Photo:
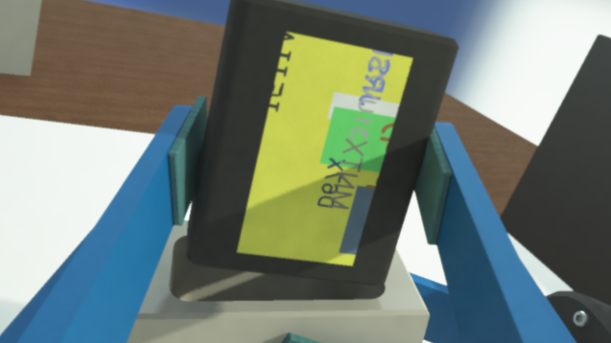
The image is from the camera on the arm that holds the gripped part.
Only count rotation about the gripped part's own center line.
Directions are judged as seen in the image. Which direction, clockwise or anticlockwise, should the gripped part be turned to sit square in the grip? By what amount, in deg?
13° clockwise
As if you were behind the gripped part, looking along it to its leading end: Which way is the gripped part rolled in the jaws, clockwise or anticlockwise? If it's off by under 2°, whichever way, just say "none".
Anticlockwise
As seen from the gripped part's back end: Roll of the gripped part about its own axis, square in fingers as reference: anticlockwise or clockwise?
Anticlockwise
